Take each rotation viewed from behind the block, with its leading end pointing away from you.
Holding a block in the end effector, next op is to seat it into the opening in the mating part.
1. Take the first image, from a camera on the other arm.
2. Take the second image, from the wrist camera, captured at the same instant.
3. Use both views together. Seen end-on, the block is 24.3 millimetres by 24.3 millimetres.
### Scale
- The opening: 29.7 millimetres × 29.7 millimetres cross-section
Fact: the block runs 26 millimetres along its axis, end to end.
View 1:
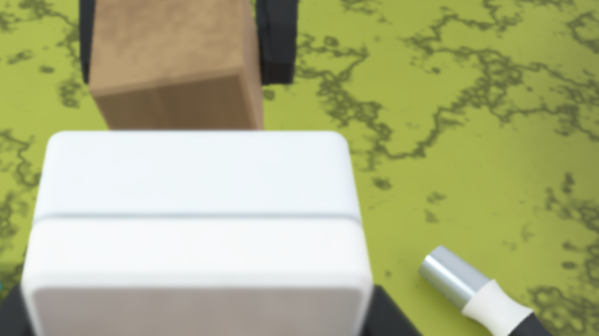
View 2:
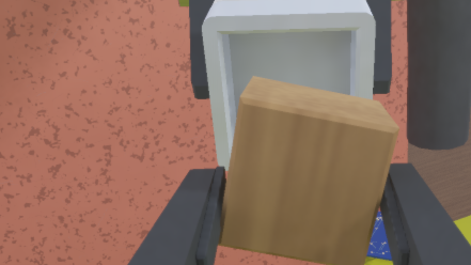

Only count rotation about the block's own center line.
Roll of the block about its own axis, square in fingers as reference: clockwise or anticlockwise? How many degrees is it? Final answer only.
Clockwise, 13 degrees

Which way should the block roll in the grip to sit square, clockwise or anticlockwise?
Anticlockwise
